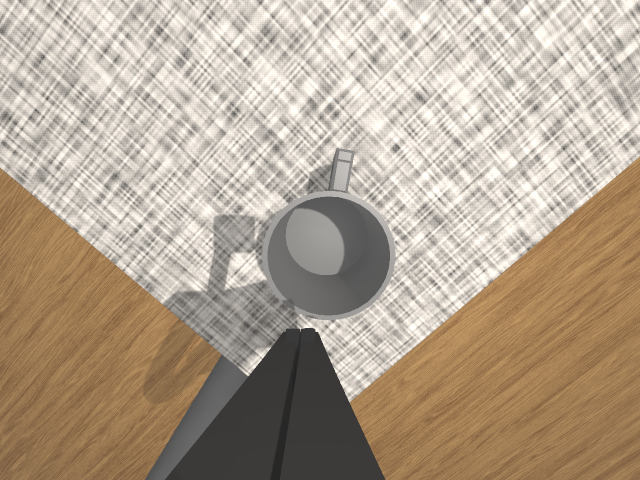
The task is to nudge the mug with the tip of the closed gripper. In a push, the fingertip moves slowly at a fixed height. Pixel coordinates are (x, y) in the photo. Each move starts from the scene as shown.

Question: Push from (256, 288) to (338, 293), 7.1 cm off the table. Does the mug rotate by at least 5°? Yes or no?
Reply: Yes

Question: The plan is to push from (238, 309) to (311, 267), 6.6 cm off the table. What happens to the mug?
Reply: It slides, and turns counterclockwise by about 15° (seen from above).
